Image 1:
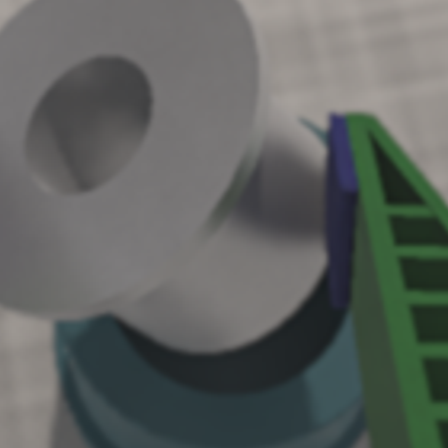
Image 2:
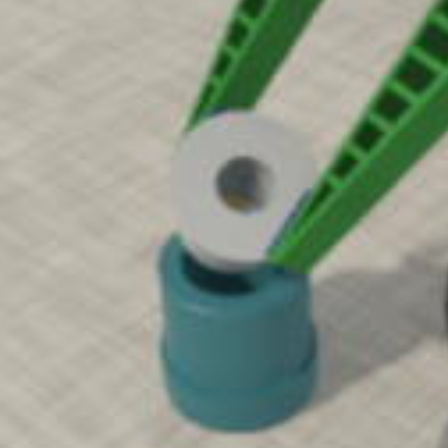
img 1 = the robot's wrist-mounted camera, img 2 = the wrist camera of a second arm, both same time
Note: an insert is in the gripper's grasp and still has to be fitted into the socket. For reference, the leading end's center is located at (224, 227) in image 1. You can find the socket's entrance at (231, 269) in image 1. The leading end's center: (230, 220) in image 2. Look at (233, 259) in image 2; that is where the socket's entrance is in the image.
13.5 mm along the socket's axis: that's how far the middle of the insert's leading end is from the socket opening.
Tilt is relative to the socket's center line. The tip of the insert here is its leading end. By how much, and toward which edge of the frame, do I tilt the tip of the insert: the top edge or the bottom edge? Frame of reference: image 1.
8° toward the top edge

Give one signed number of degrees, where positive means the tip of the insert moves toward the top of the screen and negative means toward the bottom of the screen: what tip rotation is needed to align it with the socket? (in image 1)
8

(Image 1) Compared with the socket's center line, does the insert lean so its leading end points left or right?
Right

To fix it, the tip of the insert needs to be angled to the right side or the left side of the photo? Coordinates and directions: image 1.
It needs to be angled to the left side.
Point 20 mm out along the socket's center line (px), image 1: (237, 214)
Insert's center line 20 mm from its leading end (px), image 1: (111, 141)
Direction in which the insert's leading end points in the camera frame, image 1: [0.49, 0.47, 0.74]
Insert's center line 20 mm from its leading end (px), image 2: (243, 191)
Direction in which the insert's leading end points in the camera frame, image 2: [-0.11, 0.21, 0.97]
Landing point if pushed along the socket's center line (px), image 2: (233, 263)
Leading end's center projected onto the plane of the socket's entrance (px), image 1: (221, 263)
